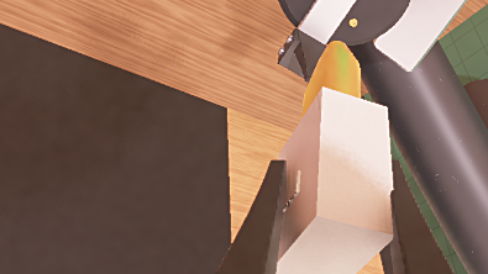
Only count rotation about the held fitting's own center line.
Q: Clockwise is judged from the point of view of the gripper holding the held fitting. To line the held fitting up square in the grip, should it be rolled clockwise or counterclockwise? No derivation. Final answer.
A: Counterclockwise
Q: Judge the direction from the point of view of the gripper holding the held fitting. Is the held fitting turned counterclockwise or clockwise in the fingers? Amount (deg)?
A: 24 degrees clockwise
